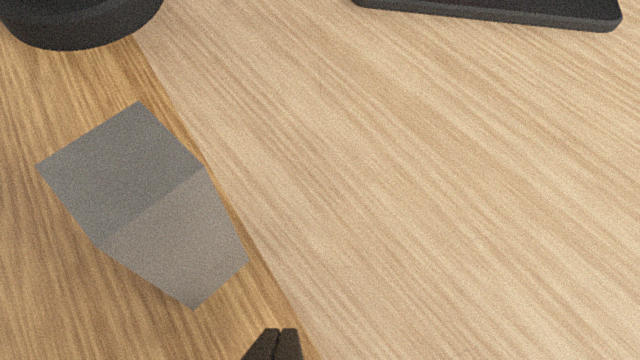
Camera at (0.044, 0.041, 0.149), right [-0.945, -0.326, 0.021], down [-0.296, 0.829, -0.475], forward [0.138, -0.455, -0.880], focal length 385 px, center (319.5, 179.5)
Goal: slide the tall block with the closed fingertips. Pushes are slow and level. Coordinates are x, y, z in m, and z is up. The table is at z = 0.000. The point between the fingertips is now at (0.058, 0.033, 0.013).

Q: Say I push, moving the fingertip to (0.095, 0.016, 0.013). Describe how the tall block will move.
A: It slides along with almost no turn.

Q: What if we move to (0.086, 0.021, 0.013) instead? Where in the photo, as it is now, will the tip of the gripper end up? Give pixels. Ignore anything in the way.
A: (217, 281)

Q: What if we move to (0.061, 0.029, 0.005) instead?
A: (277, 330)
